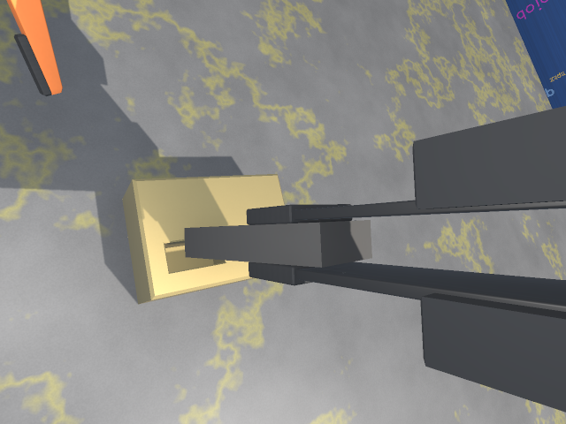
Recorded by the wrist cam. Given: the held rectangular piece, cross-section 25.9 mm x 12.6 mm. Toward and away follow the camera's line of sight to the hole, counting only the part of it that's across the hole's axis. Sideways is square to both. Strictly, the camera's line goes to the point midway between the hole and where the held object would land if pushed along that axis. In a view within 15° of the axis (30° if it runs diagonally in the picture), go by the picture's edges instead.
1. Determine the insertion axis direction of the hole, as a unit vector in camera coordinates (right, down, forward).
[-0.51, 0.27, 0.81]
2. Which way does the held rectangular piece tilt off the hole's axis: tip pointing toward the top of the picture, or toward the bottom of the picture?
up
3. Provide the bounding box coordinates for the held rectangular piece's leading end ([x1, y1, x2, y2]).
[184, 225, 234, 257]
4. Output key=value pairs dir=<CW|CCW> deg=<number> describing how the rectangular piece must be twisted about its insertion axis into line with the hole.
dir=CCW deg=2.8
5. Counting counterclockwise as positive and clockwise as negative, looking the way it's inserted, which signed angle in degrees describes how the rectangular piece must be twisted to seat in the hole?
2.8°
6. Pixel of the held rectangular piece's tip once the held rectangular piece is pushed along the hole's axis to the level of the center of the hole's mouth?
(207, 242)
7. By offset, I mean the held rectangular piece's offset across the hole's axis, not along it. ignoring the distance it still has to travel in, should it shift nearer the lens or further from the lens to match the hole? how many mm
nearer the lens, 7.1 mm
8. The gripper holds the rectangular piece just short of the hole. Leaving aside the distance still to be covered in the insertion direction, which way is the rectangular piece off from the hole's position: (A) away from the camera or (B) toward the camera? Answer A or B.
A
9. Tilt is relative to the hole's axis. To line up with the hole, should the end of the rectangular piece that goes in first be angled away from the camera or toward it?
away
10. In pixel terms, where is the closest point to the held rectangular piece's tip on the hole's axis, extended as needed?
(199, 251)
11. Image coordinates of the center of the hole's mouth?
(196, 253)
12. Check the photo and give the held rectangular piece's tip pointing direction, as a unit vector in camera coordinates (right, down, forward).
[-0.70, 0.05, 0.71]
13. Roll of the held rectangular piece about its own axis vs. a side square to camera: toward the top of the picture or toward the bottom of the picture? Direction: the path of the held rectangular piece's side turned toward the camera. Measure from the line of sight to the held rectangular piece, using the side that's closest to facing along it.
down
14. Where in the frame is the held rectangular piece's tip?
(210, 240)
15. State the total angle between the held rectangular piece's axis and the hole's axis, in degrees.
17.4°
